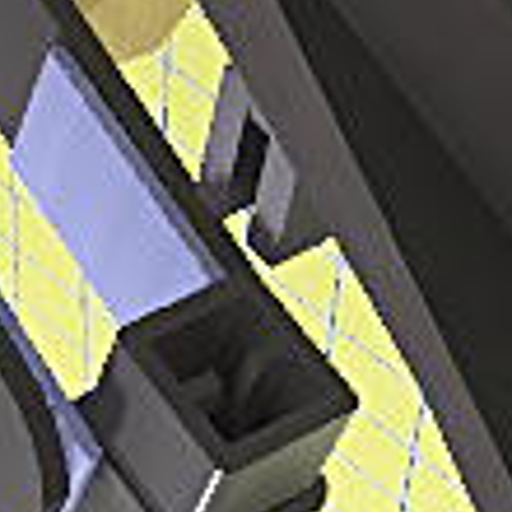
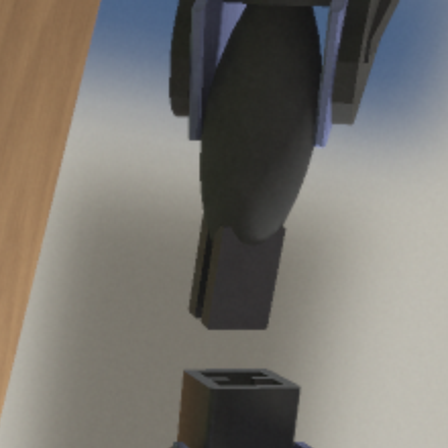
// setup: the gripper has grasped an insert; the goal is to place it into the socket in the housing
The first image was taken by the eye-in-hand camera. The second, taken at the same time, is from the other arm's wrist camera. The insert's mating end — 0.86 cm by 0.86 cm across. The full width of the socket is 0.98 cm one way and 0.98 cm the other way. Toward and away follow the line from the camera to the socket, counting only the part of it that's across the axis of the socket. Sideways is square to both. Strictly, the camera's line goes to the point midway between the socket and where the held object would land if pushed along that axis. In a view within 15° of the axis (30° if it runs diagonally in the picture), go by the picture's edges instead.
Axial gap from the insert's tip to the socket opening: 9.7 mm
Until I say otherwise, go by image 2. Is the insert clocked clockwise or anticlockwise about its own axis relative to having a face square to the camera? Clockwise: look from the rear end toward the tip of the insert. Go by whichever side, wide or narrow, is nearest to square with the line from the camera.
Anticlockwise
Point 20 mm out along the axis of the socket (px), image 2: (254, 244)
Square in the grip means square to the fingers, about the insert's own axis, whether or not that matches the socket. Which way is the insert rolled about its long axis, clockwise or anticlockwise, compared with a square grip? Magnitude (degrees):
Anticlockwise, 30°
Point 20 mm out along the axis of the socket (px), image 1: (311, 221)
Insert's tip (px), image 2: (226, 321)
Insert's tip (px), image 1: (275, 211)
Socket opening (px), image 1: (237, 367)
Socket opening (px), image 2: (240, 378)
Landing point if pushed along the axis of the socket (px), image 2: (219, 387)
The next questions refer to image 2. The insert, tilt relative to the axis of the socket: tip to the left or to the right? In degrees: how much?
Left, 4°
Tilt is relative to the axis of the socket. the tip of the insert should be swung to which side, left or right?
right
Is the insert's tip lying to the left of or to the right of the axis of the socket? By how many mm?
Left, 2.8 mm
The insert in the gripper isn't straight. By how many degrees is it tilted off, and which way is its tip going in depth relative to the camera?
7°, tip away from the camera
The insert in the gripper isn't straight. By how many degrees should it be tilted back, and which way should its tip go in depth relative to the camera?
7°, tip toward the camera
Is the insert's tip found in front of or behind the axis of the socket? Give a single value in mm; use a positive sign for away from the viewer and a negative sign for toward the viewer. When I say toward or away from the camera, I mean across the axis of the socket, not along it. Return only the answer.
-7.5
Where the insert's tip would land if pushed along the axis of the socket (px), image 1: (242, 280)
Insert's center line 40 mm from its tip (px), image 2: (277, 17)
